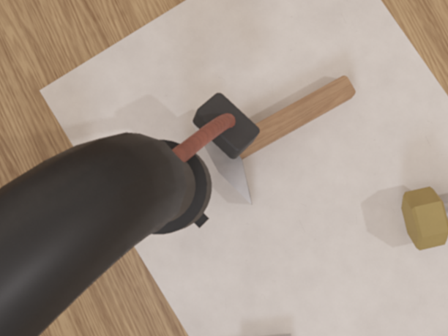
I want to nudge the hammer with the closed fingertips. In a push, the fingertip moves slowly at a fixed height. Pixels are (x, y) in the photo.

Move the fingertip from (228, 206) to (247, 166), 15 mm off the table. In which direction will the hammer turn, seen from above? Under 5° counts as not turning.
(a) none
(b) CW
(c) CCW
c
